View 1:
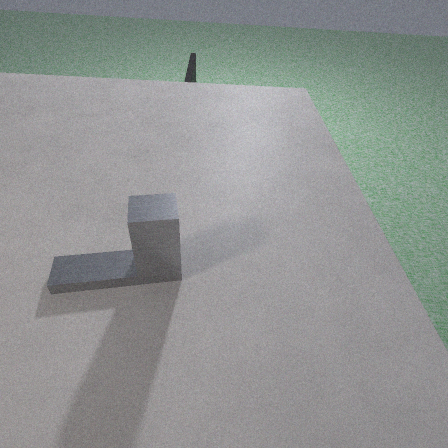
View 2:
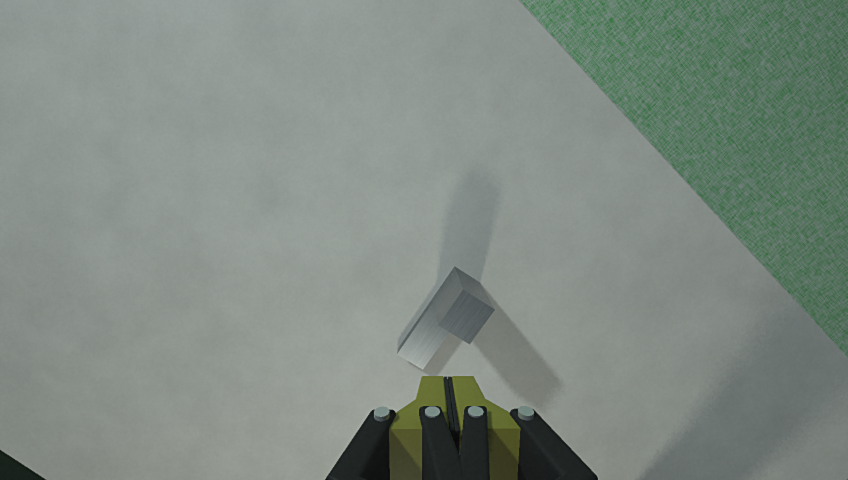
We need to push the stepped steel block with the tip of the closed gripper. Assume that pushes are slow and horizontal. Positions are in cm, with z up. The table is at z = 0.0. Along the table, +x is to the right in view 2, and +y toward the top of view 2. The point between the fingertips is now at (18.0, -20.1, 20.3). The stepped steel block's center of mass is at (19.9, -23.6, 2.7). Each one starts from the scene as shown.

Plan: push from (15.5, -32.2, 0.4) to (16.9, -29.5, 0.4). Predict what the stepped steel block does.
It slides along with almost no turn.

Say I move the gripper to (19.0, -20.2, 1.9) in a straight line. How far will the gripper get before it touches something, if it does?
About 13.6 cm
